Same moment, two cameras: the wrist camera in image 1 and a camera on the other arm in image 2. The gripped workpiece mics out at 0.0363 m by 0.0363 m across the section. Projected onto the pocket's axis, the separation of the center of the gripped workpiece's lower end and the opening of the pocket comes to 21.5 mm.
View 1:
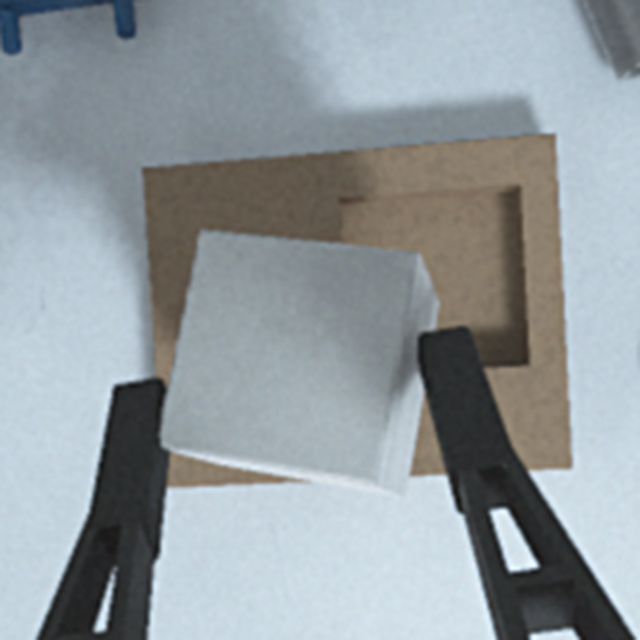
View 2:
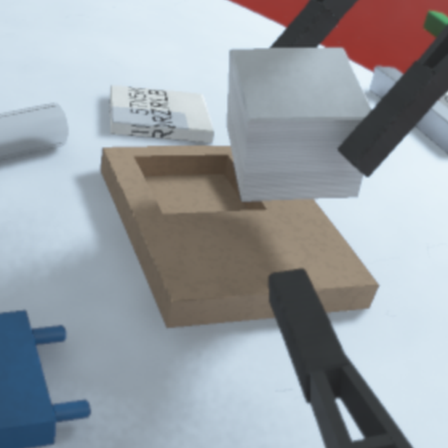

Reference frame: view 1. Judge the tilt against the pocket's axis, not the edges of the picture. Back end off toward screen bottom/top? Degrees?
Toward screen top, 12°

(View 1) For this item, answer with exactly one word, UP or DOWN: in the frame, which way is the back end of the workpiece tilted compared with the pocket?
UP

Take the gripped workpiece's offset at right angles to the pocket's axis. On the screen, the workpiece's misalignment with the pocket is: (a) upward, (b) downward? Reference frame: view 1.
(b) downward

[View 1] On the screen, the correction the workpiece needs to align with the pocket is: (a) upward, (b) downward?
(a) upward

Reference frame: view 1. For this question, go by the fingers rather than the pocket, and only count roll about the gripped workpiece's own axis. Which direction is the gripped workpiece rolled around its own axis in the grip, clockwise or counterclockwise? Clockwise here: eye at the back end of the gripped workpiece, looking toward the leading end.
clockwise

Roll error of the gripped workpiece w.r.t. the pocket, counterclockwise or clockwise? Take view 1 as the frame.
clockwise

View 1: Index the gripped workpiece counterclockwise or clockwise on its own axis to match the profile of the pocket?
counterclockwise

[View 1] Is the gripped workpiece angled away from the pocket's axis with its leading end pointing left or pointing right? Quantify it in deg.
10 degrees right

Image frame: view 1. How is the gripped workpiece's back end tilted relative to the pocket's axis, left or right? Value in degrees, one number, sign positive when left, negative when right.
10

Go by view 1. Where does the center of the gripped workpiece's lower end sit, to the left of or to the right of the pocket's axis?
left
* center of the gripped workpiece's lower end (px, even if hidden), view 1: (327, 385)
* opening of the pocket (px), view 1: (433, 281)
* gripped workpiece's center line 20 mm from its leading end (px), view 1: (301, 364)
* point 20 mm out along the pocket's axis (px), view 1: (441, 273)
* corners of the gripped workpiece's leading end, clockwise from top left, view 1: (258, 286), (435, 307), (402, 493), (223, 460)
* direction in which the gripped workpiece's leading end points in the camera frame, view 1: [0.27, 0.17, 0.95]
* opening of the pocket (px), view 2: (198, 181)
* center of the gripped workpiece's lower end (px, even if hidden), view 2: (289, 160)
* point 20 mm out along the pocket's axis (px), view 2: (208, 131)
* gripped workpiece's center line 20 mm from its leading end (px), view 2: (296, 111)
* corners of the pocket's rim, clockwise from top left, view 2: (133, 156), (228, 154), (267, 209), (163, 213)
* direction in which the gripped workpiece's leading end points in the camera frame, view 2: [0.08, 0.57, 0.82]
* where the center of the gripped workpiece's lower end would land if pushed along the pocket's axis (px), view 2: (274, 216)
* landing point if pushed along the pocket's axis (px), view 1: (331, 381)

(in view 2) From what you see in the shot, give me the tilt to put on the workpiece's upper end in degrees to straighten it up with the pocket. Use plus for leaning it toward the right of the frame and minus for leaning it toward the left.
6°

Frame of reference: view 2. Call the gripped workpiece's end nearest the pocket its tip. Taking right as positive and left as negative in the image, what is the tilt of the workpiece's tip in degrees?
6°
